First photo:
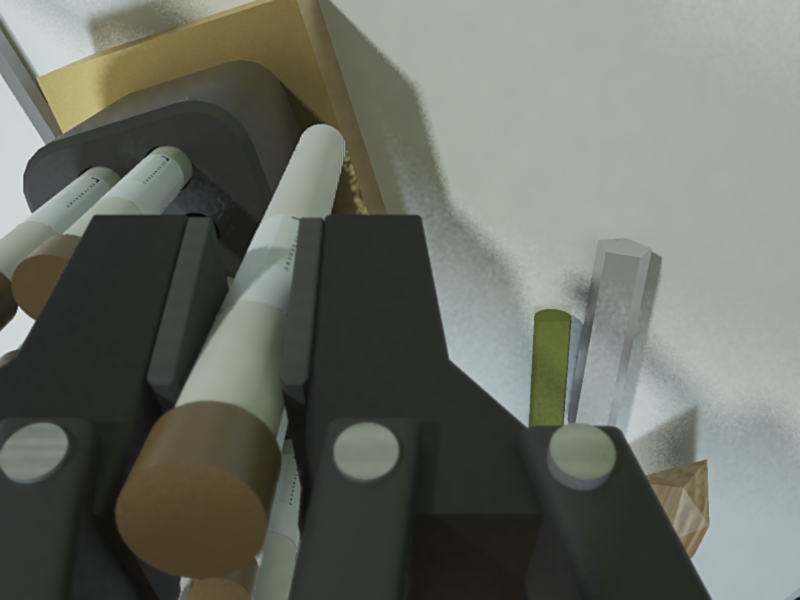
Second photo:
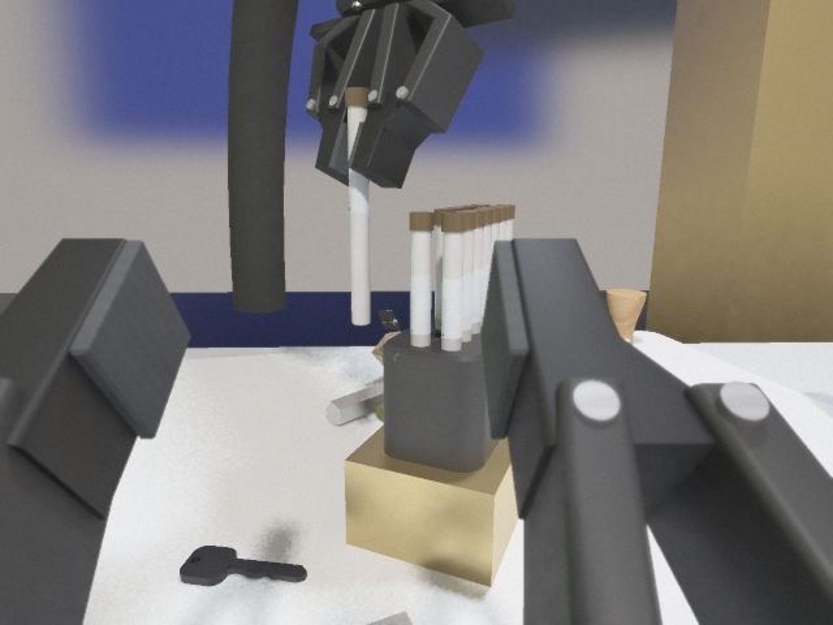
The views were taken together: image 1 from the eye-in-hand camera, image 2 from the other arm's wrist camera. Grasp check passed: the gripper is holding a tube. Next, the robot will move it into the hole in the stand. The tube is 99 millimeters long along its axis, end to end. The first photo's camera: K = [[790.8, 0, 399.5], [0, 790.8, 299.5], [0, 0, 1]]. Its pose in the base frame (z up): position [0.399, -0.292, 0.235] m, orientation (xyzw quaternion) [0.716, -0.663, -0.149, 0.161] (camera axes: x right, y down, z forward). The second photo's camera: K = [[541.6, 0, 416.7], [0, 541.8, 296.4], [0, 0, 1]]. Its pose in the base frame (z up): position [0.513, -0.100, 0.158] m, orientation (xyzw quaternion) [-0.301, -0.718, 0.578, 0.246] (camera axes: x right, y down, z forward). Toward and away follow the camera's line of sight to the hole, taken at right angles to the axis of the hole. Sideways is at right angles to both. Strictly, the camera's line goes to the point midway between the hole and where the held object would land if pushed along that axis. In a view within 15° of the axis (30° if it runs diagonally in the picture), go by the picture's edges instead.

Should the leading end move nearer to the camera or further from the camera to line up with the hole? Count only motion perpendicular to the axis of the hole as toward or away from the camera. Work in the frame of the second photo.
nearer

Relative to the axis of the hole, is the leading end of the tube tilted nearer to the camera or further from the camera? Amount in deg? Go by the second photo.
0°
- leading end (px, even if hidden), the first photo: (322, 146)
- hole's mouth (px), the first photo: (196, 235)
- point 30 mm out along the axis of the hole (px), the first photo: (153, 301)
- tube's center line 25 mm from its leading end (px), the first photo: (308, 188)
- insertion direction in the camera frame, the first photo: [0.00, -0.43, 0.90]
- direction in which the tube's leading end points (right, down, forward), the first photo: [0.00, -0.43, 0.90]
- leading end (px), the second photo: (361, 323)
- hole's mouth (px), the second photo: (432, 335)
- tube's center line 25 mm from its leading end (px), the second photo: (360, 267)
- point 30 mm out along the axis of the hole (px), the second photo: (433, 268)
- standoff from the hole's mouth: 0.0049 m
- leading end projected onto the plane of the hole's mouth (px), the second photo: (361, 333)
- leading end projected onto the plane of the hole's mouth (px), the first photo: (325, 139)

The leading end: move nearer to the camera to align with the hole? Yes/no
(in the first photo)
no

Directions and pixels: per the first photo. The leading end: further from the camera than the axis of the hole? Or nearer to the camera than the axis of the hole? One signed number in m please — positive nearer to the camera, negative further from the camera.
0.0294

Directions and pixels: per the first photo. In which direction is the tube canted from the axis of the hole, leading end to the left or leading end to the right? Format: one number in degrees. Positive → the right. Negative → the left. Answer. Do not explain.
0
